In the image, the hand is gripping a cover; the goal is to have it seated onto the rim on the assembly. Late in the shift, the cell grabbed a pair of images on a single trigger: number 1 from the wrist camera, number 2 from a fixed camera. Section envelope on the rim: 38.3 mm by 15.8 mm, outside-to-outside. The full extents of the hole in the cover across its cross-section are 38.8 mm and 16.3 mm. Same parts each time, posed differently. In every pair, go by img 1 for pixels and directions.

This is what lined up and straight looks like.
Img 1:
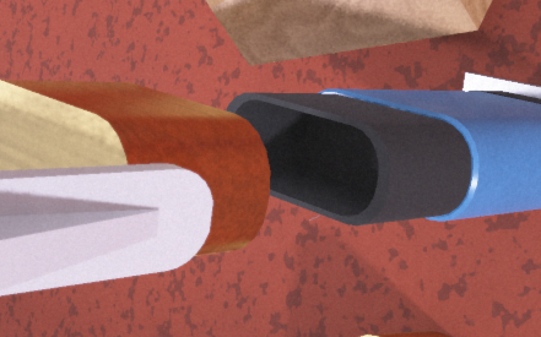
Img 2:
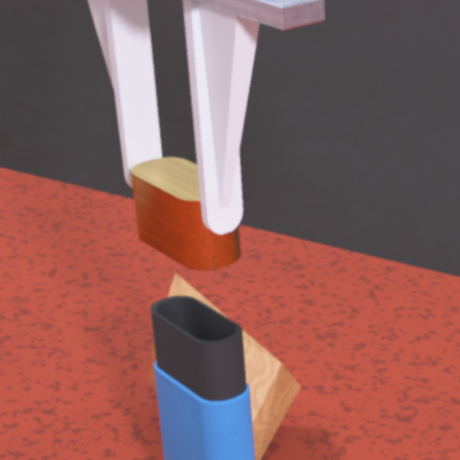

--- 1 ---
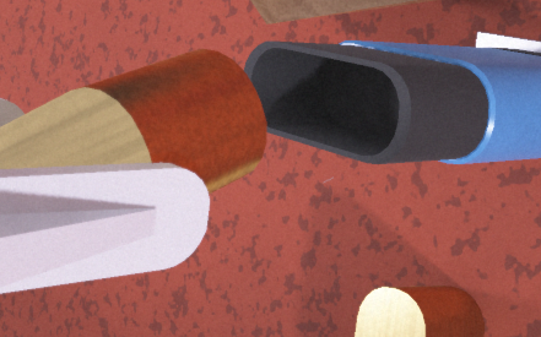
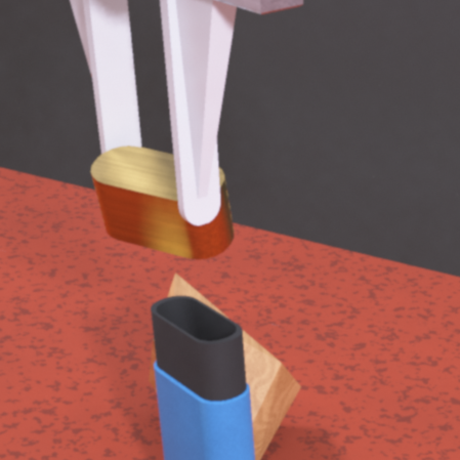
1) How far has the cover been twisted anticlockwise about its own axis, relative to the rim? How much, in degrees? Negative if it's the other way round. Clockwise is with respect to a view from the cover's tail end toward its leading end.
27
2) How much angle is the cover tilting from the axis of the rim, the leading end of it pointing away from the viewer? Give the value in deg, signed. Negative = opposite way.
9
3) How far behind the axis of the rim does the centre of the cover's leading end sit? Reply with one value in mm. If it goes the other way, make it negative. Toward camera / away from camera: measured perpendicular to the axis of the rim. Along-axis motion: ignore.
1.8
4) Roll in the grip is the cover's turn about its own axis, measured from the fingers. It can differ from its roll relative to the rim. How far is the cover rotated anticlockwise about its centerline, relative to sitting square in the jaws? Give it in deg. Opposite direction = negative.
26
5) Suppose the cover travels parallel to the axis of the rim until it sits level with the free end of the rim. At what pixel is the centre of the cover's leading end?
[311, 133]

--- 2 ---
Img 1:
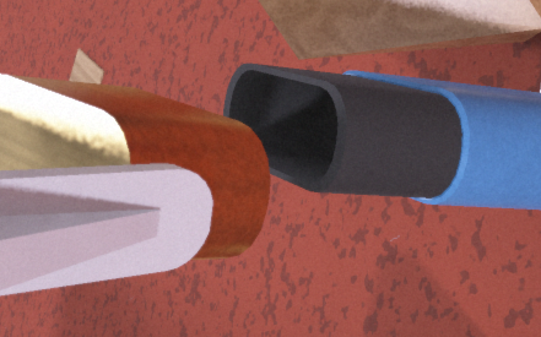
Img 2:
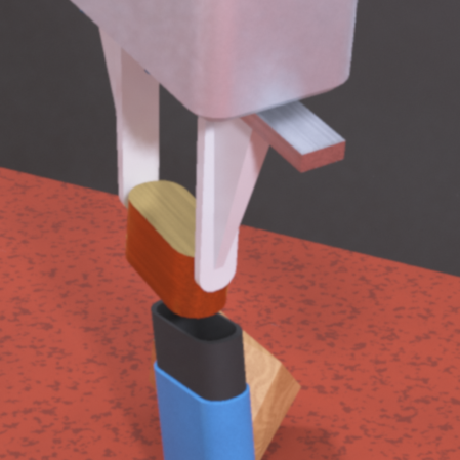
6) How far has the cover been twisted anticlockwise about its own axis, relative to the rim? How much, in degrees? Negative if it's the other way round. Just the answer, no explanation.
-2
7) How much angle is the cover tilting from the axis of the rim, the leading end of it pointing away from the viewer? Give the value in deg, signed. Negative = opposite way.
15
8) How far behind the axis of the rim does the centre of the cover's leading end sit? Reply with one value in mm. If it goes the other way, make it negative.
-1.5
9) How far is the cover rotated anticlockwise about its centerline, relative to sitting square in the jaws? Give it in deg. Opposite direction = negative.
-1
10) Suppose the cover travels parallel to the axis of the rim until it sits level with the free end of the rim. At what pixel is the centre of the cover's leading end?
[278, 173]

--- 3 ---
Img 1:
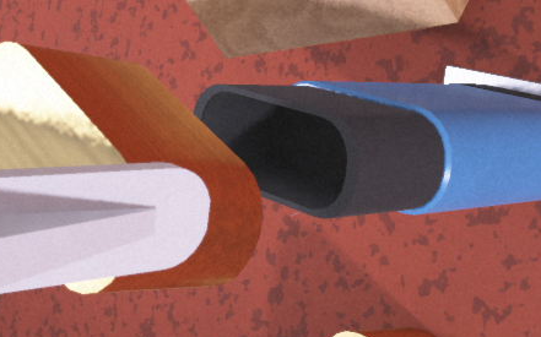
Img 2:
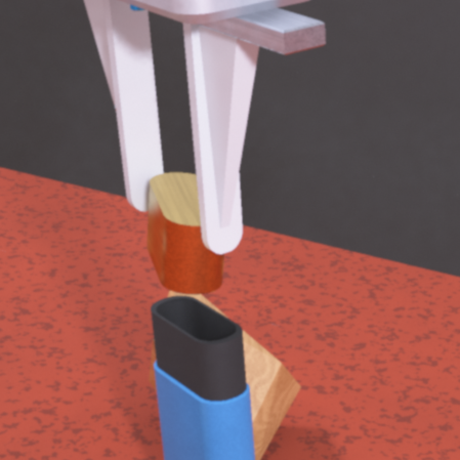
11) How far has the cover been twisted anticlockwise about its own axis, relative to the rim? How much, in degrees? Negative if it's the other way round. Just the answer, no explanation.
-21
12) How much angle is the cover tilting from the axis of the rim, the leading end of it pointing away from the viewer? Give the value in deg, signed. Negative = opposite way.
6
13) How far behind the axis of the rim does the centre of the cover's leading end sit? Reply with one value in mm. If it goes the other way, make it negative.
0.6
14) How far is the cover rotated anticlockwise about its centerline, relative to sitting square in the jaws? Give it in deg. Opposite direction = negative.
-21
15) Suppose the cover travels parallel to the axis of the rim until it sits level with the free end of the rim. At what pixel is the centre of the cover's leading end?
[265, 162]

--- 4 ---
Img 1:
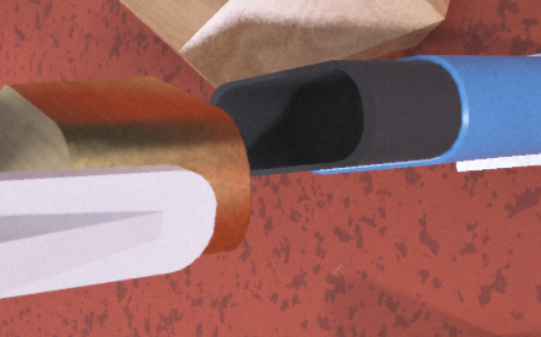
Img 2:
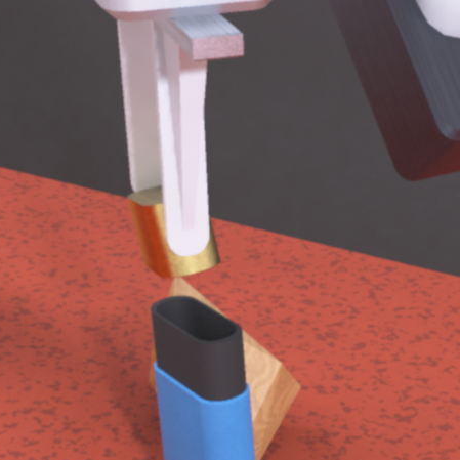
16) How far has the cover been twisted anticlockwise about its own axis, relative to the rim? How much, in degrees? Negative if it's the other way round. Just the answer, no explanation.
-17
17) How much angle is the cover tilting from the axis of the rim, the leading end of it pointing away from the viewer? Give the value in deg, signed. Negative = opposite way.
-16
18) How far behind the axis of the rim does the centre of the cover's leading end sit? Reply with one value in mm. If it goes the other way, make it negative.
-2.5
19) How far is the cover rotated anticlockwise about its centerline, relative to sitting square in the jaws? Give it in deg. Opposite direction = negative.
1
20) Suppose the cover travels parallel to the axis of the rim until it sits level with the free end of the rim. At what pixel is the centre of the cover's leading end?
[295, 148]

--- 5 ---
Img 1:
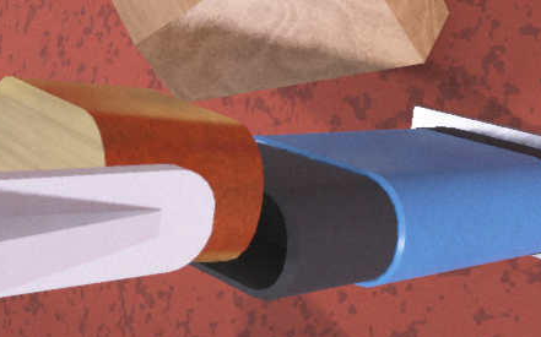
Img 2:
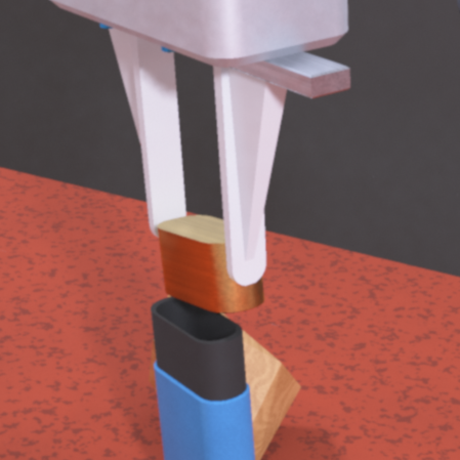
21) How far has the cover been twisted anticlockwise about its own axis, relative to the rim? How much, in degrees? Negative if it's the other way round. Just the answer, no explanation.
0
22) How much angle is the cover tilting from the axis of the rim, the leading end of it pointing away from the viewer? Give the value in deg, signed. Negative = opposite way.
-7
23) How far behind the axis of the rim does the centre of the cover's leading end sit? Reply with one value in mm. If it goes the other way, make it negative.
-1.7
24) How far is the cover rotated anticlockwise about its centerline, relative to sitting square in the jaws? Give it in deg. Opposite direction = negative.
0
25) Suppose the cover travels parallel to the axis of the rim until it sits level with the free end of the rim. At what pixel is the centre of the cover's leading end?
[209, 165]
